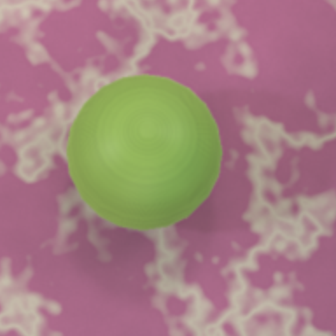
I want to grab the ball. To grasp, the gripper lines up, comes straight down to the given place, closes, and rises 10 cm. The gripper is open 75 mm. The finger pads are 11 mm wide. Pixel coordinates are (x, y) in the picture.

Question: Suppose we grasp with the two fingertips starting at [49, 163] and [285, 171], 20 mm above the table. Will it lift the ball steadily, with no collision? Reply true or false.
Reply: true
